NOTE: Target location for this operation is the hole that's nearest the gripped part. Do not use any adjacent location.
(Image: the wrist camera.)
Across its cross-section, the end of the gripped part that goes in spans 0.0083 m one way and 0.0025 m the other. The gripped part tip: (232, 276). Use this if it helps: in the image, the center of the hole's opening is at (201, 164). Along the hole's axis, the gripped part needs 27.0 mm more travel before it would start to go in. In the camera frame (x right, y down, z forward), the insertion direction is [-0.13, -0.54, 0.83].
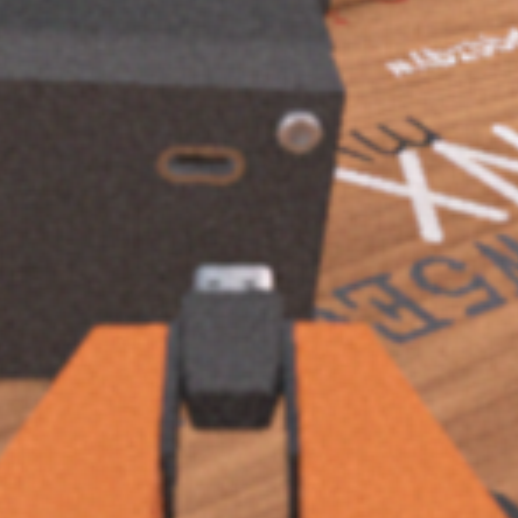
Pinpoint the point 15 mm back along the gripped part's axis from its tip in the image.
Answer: (231, 356)
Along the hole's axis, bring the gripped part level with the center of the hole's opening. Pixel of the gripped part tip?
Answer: (209, 157)
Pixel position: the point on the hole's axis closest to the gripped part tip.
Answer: (223, 284)
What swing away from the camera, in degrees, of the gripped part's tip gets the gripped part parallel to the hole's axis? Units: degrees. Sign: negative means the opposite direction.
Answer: -1
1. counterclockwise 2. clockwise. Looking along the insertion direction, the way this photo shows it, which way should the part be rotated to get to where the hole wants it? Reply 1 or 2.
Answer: 2
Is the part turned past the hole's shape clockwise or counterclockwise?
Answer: counterclockwise
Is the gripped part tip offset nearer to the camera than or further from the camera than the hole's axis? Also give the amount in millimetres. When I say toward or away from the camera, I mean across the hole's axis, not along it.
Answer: 0.9 mm nearer
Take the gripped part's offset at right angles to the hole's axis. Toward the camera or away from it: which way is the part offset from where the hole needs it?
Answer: Toward
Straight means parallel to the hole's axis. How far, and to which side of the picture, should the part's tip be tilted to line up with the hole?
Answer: 6° to the left
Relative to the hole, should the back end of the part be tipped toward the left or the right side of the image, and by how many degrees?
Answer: Toward the right side, 6 degrees
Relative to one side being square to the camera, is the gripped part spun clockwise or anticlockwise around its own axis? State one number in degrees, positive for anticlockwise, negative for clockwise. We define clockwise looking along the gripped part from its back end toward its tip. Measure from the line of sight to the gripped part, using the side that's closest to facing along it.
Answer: +2
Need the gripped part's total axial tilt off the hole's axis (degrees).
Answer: 7
